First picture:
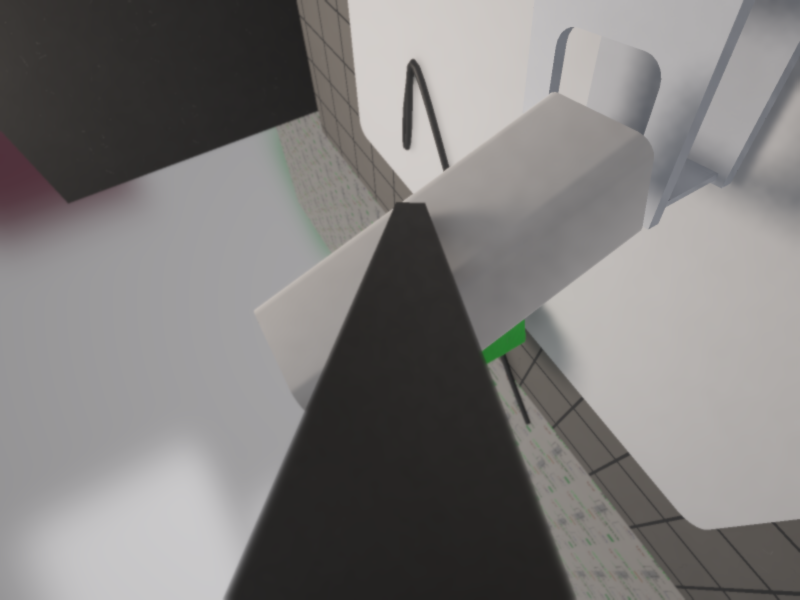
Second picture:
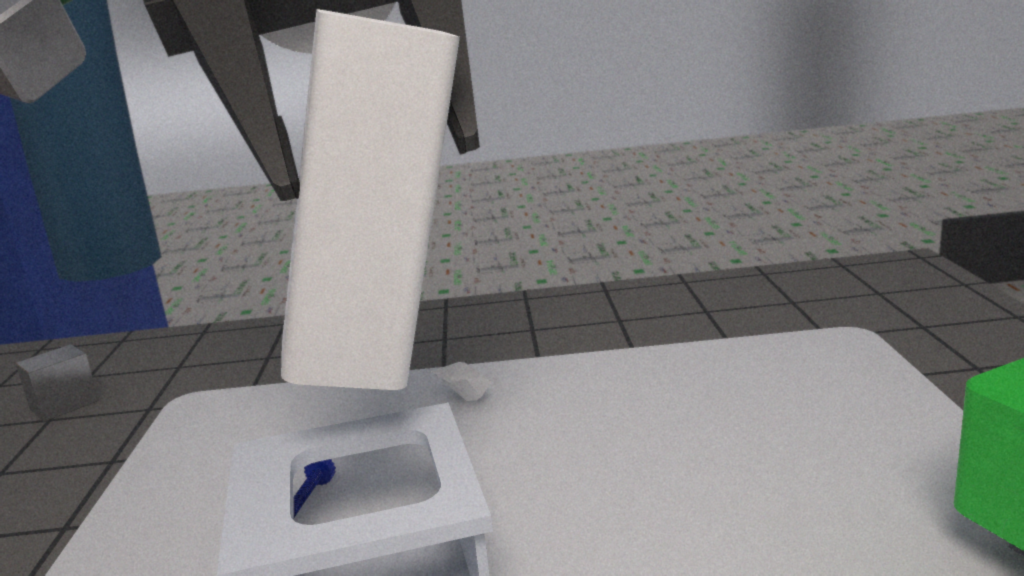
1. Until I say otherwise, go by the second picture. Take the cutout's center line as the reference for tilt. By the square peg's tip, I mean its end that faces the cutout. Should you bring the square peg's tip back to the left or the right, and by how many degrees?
The right, 15°
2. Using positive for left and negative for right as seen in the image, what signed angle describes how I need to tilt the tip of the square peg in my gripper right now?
-15°
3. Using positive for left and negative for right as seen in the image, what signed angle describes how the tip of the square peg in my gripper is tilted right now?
15°
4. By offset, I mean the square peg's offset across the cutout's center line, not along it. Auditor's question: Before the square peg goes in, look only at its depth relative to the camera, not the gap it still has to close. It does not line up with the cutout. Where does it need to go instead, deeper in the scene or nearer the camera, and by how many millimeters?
Nearer the camera, 26.7 mm
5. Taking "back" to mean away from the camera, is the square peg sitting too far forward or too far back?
too far back
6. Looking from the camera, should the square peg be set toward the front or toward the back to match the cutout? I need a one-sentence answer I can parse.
It should be set toward the front.
